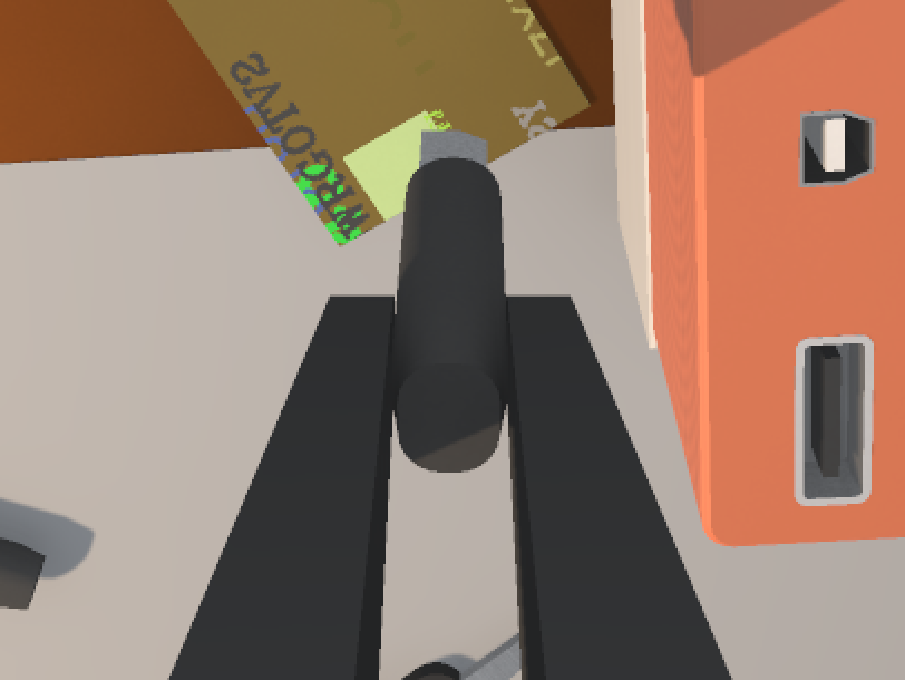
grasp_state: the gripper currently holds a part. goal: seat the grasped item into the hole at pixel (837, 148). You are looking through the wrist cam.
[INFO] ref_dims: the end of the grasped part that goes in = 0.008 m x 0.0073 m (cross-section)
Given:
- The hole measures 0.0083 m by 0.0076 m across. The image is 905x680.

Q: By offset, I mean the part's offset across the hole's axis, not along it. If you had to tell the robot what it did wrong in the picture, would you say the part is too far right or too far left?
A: I'd say it's too far left.

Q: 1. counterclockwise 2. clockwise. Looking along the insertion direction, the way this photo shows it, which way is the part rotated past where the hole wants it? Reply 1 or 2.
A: 2

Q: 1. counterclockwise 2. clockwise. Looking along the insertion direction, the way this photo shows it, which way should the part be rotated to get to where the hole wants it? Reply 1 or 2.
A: 1

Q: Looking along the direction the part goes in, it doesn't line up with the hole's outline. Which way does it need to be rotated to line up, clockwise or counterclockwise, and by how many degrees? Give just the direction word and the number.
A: counterclockwise 4
